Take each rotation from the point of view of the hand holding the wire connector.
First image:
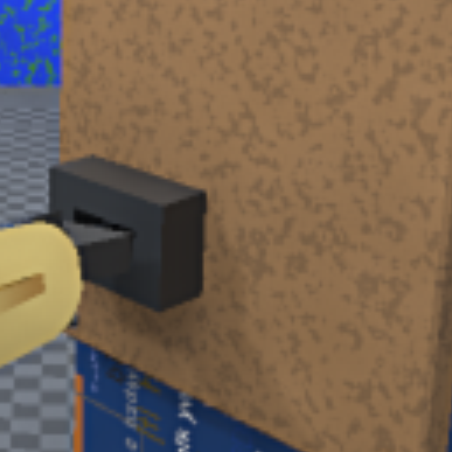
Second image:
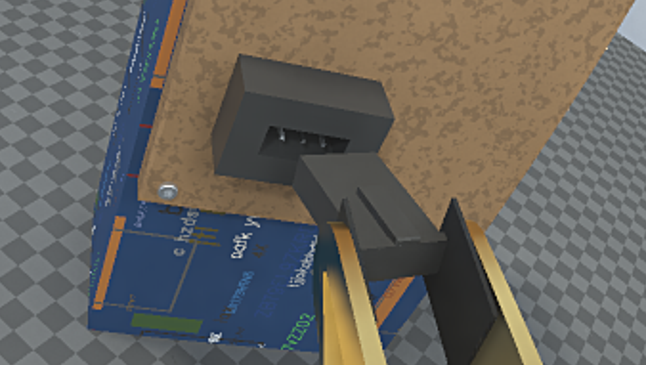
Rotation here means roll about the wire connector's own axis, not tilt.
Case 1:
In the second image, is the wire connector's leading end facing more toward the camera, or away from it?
Away

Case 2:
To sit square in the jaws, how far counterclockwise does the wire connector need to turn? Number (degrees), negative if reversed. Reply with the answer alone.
5.8

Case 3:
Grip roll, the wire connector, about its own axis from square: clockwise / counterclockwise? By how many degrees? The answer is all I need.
Clockwise, 5.8 deg

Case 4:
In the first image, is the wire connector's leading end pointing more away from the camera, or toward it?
Away
